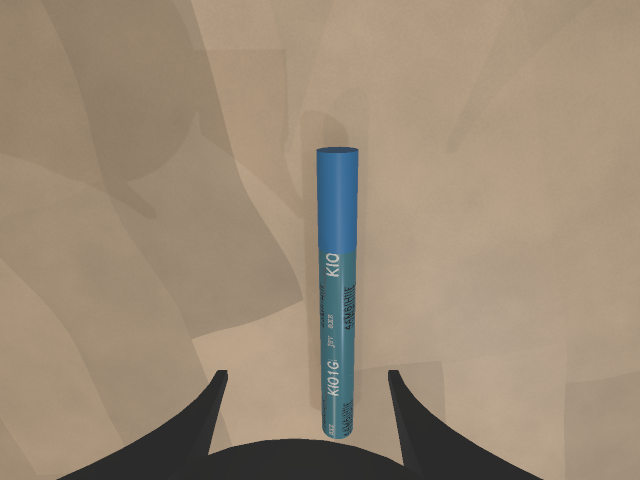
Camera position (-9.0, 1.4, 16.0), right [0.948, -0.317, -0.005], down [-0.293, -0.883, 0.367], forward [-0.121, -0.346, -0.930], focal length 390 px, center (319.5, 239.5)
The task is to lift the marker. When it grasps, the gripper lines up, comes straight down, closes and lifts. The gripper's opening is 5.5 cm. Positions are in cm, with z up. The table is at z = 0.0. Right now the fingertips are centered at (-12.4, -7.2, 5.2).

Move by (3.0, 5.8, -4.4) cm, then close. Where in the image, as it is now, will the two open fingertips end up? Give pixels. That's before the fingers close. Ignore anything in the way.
(263, 161) and (405, 161)

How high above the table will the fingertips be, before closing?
0.8 cm

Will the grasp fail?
No.
